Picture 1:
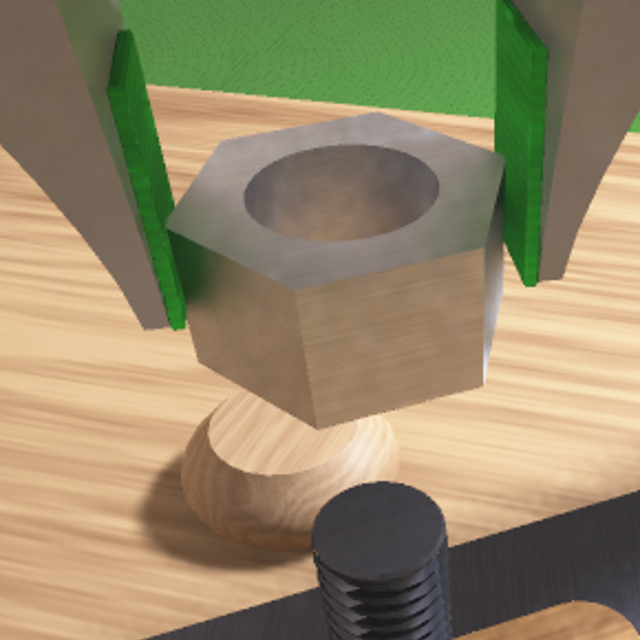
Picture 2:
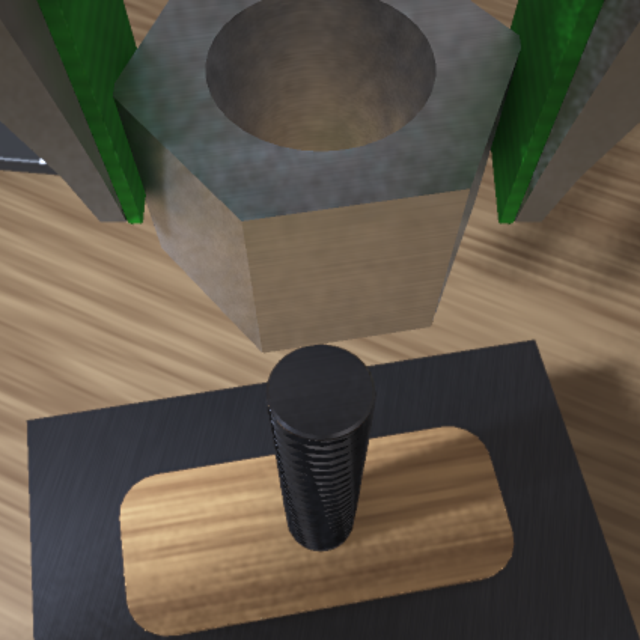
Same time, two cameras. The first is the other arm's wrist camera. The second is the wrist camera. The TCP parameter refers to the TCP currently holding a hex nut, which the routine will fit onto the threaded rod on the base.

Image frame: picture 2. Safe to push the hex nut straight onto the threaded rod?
Yes. It's lined up and straight, so guide it straight on.
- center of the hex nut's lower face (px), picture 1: (356, 327)
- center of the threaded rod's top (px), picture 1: (378, 525)
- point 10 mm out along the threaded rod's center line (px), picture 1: (373, 475)
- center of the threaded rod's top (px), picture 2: (320, 388)
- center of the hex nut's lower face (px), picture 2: (320, 227)
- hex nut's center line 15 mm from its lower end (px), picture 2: (320, 89)
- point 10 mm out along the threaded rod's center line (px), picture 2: (320, 353)
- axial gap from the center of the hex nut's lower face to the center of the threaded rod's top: 34 mm
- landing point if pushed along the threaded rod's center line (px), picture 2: (320, 389)
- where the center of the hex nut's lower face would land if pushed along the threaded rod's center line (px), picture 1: (378, 525)
